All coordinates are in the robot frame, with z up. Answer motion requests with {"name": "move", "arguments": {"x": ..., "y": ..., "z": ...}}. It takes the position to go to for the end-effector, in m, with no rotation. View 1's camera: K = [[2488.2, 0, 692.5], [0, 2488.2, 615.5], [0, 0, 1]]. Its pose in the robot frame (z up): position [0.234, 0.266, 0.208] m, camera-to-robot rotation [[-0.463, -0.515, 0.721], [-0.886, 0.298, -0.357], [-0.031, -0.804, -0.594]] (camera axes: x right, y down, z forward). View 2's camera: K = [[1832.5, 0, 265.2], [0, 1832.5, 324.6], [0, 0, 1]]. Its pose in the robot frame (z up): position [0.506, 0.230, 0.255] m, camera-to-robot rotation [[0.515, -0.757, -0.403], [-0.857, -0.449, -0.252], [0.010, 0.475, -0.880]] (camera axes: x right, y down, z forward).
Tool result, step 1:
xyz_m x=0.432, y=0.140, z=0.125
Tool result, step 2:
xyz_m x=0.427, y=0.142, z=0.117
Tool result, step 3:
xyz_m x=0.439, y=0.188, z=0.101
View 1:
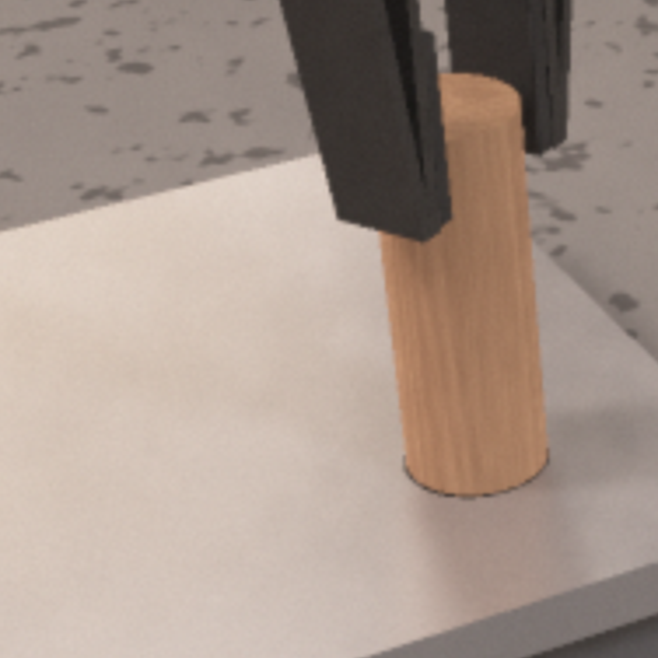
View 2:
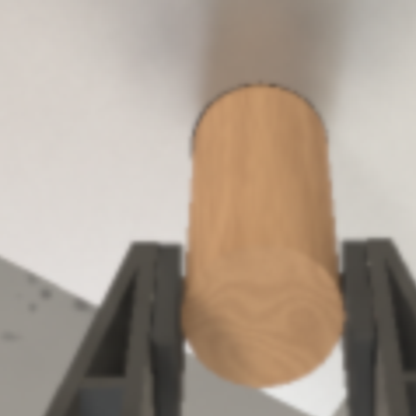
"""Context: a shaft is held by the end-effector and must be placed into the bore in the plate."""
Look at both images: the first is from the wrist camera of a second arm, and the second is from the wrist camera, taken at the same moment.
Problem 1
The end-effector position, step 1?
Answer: x=0.432, y=0.140, z=0.125
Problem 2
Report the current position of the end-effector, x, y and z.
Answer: x=0.439, y=0.188, z=0.101
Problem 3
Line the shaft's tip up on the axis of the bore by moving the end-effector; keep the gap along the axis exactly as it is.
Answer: {"name": "move", "arguments": {"x": 0.439, "y": 0.188, "z": 0.101}}
